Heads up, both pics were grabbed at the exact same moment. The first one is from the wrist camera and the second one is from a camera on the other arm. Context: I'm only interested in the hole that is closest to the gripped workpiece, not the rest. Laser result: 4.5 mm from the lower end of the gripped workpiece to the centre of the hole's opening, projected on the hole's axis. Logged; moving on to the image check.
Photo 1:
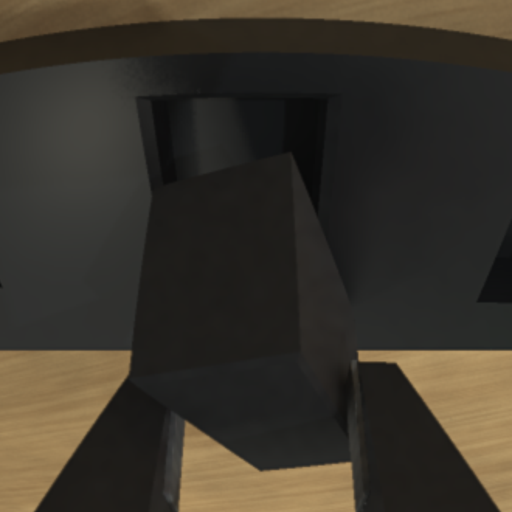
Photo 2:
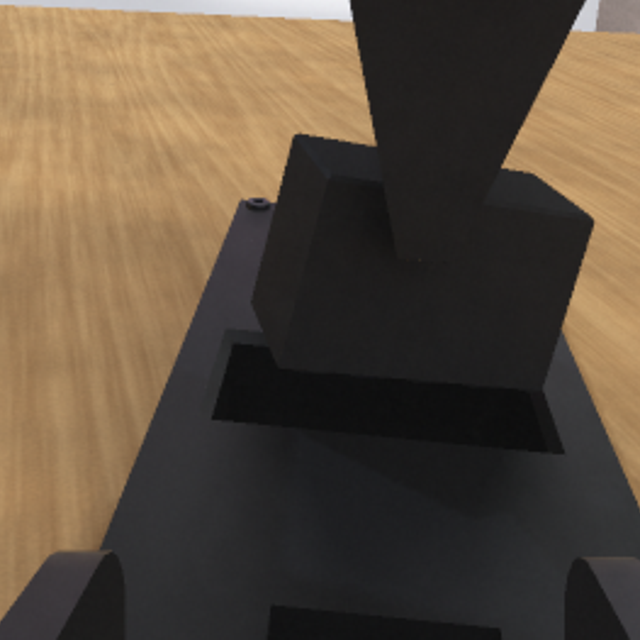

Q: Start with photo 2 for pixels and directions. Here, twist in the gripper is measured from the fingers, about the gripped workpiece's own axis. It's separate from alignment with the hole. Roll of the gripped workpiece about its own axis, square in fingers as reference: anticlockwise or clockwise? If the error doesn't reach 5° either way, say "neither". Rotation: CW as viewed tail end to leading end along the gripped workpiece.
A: Anticlockwise
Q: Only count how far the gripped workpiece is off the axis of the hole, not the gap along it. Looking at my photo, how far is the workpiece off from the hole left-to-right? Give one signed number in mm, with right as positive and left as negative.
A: +2 mm
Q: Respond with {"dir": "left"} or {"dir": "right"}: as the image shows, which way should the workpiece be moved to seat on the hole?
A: {"dir": "left"}
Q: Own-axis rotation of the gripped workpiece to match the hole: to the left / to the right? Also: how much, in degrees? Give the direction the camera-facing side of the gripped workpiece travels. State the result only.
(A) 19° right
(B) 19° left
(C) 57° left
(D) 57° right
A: B
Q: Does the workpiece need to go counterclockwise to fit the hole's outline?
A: No
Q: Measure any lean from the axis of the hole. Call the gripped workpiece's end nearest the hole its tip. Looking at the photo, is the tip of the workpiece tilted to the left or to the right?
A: To the left.
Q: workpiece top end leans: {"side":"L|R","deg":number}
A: {"side":"R","deg":9}
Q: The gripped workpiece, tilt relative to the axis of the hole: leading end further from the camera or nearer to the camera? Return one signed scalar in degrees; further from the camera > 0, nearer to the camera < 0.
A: -1
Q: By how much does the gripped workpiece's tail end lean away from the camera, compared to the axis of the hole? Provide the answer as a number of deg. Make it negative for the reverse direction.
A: 1
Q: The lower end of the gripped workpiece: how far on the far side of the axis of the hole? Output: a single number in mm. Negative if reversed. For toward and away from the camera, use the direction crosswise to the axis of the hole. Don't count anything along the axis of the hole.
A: 6
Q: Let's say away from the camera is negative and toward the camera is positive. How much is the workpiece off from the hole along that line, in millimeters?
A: -6 mm
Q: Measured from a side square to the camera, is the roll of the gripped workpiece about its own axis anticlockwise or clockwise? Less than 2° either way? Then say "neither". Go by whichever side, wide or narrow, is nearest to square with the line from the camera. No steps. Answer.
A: Anticlockwise
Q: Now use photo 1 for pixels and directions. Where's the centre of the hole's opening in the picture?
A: [242, 232]
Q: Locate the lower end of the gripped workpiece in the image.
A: [269, 256]
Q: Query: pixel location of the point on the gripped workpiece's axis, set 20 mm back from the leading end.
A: [271, 348]
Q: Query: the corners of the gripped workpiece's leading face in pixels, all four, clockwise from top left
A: [160, 186], [287, 153], [349, 309], [258, 324]
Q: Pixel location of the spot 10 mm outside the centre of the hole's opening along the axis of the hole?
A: [240, 268]
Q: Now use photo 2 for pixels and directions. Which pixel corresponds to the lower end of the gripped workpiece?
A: [393, 350]
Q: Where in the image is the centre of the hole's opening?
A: [379, 385]
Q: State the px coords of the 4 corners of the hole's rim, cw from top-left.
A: [234, 333], [523, 362], [551, 447], [210, 413]
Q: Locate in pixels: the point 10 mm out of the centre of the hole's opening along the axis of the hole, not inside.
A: [384, 334]
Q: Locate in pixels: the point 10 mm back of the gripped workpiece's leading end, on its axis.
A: [407, 301]
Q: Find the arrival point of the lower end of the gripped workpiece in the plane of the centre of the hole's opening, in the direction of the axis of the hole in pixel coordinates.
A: [390, 372]
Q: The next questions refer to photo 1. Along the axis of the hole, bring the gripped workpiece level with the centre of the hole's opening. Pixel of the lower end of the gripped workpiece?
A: [269, 240]
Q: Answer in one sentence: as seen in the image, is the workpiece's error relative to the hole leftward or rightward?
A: Its error is rightward.
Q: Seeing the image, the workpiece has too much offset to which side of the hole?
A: The right
